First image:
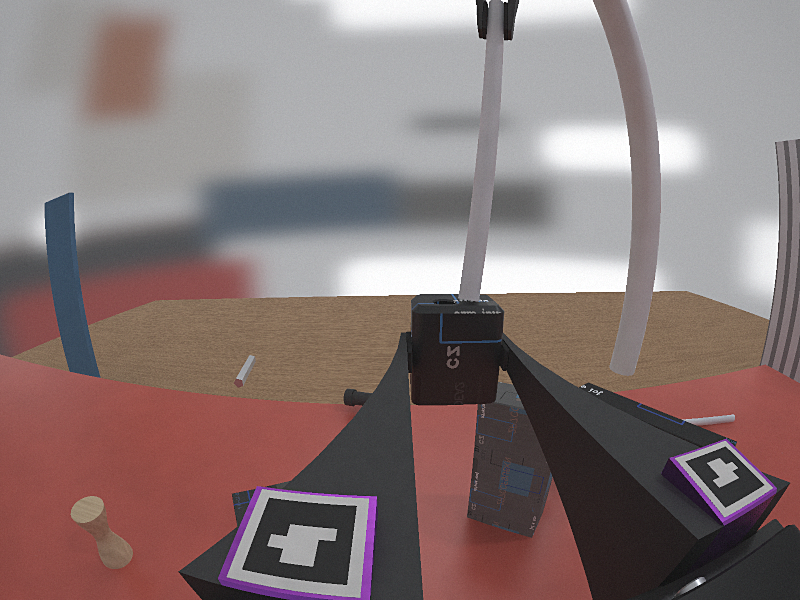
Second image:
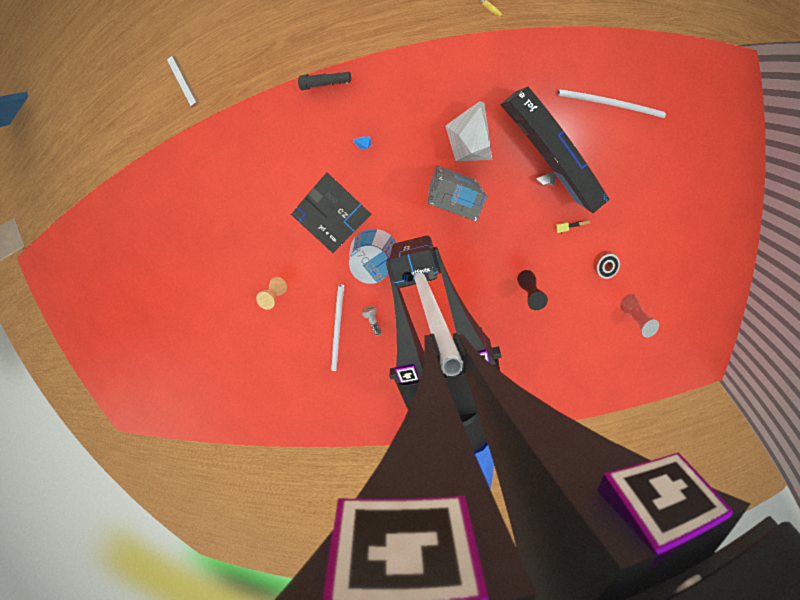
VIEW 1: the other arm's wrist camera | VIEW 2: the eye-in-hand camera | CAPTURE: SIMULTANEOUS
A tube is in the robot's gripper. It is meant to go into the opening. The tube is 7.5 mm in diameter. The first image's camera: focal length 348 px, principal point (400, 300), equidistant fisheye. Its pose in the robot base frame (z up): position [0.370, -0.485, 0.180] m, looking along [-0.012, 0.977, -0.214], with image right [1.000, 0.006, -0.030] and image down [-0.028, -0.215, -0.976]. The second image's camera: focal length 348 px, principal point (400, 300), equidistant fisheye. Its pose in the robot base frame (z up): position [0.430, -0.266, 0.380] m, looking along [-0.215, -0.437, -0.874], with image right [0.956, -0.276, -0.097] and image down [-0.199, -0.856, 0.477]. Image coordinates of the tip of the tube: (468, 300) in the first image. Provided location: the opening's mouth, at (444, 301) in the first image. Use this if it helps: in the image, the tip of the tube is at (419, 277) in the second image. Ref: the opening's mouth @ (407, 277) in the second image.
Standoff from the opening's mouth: 1.0 mm
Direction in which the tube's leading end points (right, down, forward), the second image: [-0.03, -0.28, 0.96]
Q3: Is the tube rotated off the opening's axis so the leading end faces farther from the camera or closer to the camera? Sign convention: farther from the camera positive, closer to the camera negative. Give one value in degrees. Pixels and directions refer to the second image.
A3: 12
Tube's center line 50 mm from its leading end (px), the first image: (485, 166)
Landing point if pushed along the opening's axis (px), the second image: (419, 276)
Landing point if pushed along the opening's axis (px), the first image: (468, 302)
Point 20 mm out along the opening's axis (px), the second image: (406, 289)
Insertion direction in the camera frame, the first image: [0.00, 0.98, 0.21]
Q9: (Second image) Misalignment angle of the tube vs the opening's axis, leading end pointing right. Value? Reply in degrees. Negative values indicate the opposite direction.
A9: -5
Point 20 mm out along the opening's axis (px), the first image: (445, 245)
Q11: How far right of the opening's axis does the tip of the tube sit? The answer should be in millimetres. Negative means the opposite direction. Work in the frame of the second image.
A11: 8.5
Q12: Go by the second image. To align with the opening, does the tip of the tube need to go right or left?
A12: Left
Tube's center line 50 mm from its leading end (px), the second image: (426, 296)
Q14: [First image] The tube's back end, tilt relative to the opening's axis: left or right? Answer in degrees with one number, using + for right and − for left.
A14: 7
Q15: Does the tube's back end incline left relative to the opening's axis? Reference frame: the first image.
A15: No
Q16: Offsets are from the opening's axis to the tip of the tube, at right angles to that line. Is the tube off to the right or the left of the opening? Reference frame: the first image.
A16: It's off to the right.
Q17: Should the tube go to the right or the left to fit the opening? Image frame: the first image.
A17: It should go to the left.
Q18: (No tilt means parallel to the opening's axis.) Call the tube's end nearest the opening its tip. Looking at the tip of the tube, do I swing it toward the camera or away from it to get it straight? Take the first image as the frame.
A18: Away
